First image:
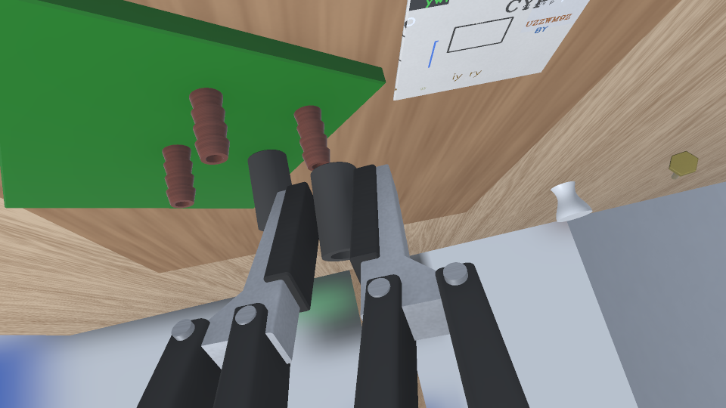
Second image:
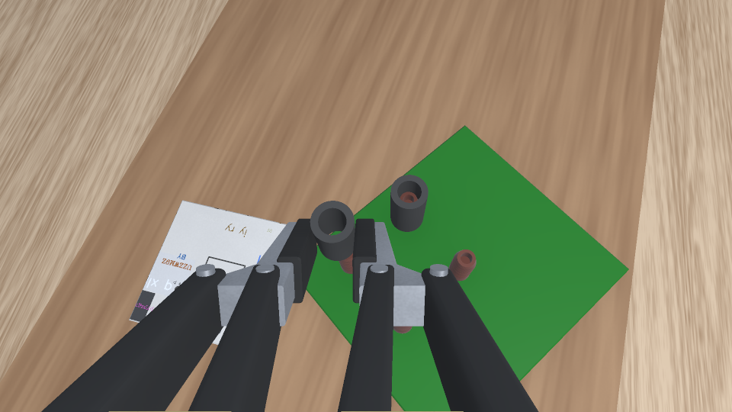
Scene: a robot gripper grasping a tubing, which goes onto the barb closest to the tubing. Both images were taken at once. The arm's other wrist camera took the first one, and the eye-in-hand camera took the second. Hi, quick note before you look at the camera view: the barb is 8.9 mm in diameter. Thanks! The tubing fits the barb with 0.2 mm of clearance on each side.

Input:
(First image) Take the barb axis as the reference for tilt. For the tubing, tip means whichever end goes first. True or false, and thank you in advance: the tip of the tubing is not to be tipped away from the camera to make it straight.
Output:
True
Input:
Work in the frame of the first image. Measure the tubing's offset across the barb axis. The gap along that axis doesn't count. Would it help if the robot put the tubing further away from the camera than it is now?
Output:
No
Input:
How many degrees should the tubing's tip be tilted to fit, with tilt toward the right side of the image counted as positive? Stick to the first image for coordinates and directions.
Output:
-3°
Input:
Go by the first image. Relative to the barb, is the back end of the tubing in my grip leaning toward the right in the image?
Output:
No
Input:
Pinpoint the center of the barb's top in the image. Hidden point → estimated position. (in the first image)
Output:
(318, 166)
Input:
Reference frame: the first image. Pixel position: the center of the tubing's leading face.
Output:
(333, 171)
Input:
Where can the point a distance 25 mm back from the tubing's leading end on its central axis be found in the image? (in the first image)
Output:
(345, 249)
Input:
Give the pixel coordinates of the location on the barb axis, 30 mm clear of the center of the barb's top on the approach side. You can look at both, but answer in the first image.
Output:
(338, 260)
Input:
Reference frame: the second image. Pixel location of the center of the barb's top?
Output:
(346, 250)
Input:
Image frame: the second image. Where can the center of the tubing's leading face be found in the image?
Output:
(337, 242)
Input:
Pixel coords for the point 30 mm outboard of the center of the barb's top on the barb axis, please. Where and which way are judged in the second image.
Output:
(338, 224)
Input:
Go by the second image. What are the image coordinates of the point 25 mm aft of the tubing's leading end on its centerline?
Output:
(332, 223)
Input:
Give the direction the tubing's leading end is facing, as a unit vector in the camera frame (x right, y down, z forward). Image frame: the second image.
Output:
[0.00, 0.33, 0.94]
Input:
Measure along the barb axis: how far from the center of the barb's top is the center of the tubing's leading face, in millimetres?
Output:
2.1 mm
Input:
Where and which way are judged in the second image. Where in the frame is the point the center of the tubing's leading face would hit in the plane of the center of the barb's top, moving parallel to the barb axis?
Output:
(338, 244)
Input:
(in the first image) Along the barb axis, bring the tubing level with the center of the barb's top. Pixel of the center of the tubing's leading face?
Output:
(332, 165)
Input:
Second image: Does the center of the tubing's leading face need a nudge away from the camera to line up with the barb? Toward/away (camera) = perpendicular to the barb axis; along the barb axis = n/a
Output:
No
